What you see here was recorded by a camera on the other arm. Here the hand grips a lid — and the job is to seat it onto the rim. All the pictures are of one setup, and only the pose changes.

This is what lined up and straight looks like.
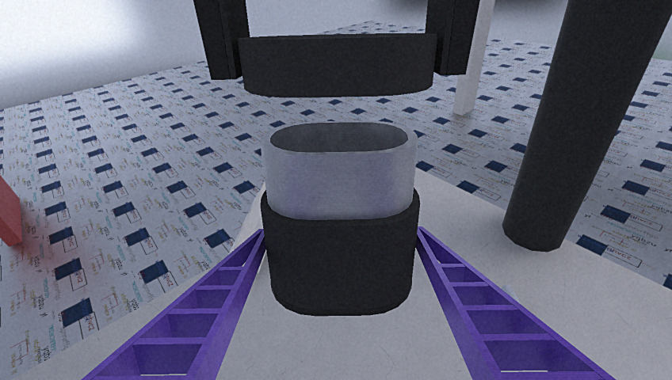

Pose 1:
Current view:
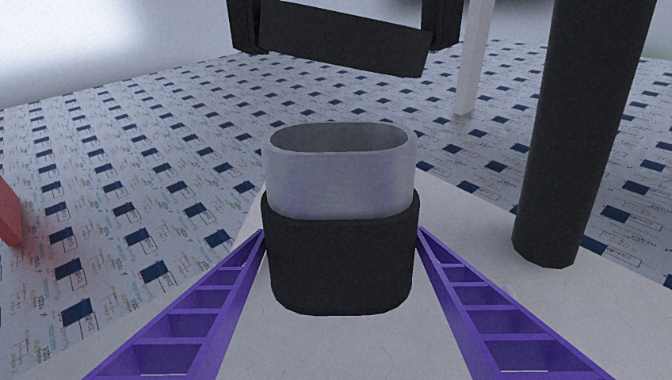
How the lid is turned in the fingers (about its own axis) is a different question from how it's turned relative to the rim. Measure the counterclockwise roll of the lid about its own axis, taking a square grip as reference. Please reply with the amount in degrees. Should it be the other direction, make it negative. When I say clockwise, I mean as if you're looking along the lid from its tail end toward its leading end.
0
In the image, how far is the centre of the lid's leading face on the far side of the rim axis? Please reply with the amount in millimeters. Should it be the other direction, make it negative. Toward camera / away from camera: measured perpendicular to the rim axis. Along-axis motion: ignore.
16.3
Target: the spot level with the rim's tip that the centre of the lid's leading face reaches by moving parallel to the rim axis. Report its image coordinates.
[341, 121]
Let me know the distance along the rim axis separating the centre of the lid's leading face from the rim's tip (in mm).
21.2 mm

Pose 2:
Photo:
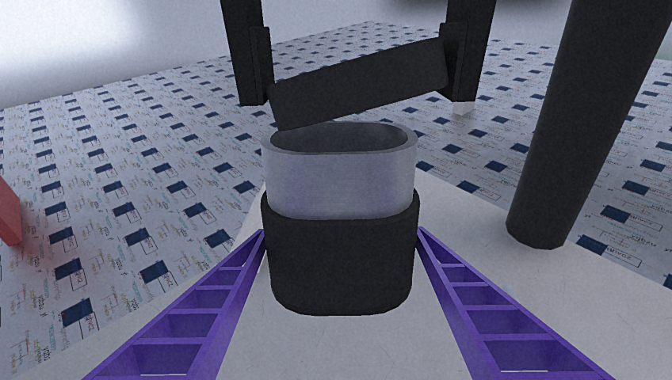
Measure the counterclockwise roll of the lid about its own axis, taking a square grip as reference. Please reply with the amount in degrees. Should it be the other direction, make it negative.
-1
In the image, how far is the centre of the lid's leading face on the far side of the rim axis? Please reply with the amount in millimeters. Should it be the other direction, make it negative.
4.1
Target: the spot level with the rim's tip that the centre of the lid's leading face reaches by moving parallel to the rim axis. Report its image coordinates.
[360, 131]
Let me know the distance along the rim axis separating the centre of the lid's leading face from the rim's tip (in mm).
7.9 mm

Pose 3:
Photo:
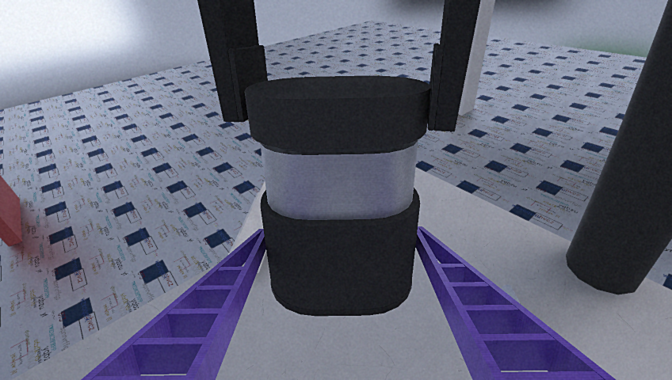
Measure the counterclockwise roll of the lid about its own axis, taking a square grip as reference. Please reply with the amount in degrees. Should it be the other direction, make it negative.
13
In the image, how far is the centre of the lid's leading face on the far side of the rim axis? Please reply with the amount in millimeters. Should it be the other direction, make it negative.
0.4
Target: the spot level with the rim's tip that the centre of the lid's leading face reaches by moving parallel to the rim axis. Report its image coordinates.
[338, 134]
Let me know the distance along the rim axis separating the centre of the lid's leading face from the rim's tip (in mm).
2.3 mm

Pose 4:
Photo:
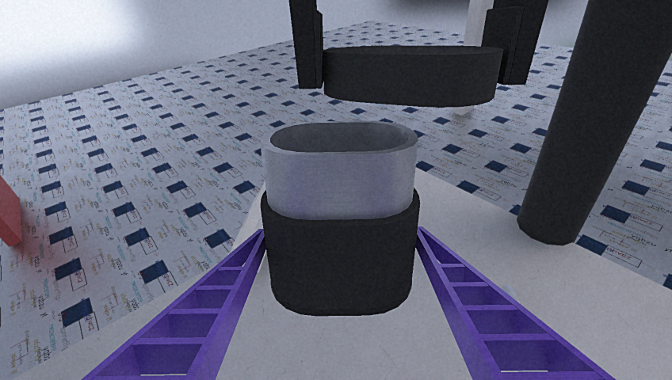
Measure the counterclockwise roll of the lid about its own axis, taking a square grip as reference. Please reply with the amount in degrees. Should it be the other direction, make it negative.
-25
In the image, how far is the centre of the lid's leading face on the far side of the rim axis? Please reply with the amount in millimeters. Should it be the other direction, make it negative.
11.9
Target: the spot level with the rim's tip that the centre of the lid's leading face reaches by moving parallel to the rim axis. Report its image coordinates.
[402, 125]
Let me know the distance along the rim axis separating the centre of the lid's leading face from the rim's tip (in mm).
11.4 mm

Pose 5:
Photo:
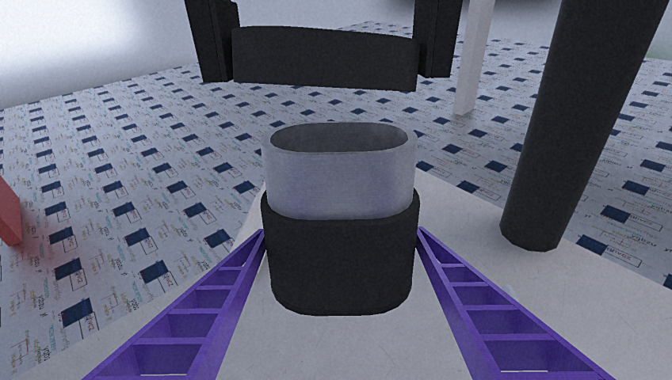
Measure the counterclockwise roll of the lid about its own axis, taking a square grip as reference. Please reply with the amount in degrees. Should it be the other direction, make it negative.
9
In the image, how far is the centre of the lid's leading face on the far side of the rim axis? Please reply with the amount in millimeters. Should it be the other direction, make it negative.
2.4
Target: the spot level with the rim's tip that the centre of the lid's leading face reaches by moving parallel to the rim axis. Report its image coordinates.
[327, 133]
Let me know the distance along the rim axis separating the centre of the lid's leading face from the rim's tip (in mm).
14.7 mm
